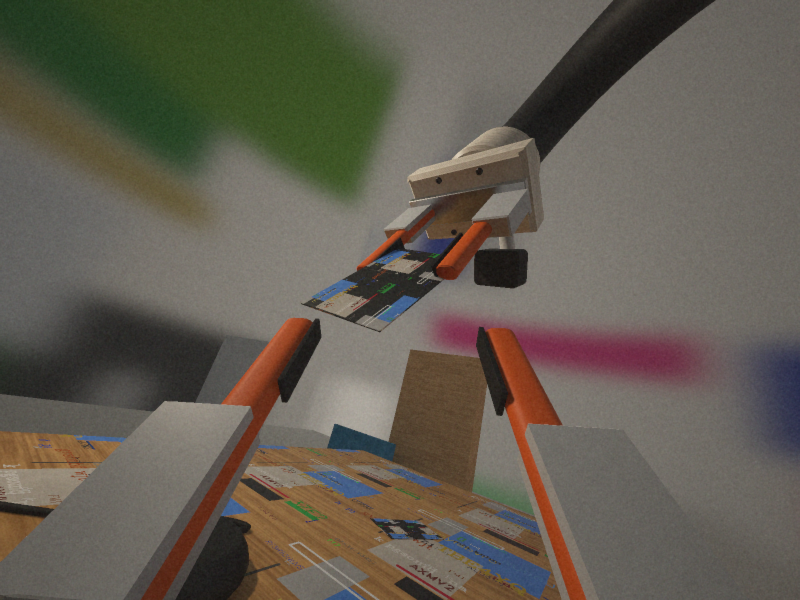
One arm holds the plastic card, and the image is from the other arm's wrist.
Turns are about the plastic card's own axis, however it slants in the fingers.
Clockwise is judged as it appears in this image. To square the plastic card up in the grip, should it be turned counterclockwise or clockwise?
counterclockwise
